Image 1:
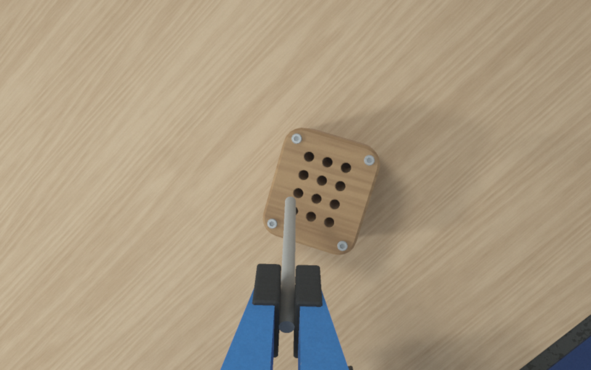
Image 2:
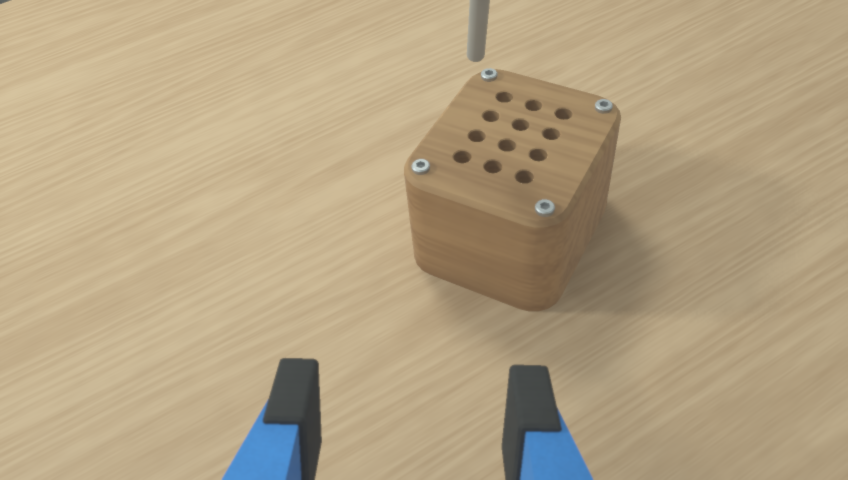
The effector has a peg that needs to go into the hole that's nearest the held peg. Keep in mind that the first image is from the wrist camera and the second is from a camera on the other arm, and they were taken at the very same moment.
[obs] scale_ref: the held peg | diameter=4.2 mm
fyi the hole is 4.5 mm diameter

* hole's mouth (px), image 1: (298, 193)
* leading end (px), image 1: (290, 201)
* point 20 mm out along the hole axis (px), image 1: (292, 199)
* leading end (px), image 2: (475, 54)
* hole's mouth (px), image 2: (477, 135)
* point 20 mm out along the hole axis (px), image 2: (476, 72)
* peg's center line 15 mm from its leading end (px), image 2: (478, 15)
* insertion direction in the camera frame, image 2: [0.07, 0.64, 0.76]
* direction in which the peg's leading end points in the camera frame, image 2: [0.02, 0.32, 0.95]
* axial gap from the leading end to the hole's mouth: 25 mm
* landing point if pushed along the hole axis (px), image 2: (477, 135)
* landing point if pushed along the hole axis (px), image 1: (298, 193)
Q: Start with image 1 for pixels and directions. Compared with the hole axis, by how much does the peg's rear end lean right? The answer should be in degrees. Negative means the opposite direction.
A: 6.7
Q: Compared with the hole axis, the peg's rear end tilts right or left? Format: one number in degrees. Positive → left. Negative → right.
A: -6.7
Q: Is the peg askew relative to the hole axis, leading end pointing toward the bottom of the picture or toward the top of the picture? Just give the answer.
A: up
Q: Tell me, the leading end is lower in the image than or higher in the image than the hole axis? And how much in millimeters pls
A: 0 mm
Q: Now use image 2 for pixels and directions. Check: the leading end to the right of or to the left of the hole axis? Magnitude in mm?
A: 0 mm
